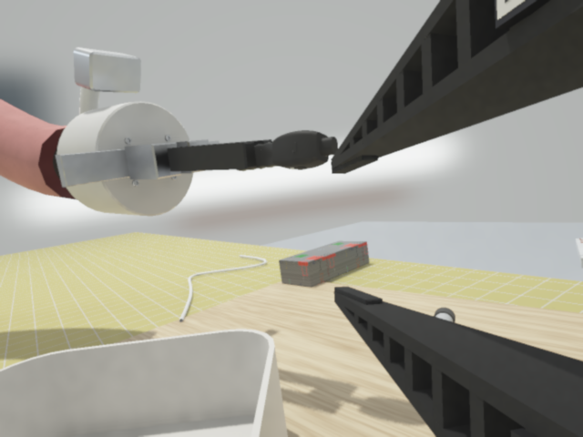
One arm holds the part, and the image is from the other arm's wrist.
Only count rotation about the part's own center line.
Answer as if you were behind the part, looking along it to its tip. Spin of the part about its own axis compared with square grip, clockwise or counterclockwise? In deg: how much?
16 degrees counterclockwise
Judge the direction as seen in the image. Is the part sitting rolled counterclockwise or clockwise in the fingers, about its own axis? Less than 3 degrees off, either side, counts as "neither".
clockwise
